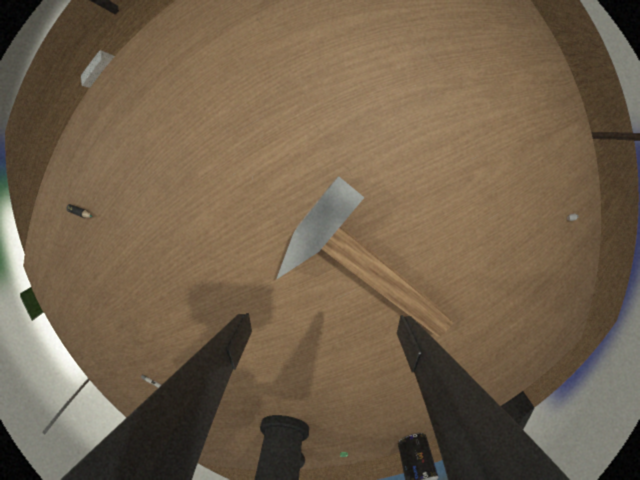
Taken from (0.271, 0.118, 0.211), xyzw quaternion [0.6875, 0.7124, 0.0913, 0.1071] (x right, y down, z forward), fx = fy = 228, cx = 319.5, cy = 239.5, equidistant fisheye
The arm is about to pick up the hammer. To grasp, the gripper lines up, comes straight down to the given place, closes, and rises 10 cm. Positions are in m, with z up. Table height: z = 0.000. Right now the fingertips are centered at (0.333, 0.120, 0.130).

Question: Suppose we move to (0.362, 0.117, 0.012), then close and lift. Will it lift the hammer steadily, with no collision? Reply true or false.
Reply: false

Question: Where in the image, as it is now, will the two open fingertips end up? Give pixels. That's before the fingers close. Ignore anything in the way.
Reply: (286, 273) and (356, 274)

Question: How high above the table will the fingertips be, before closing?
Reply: 0.012 m
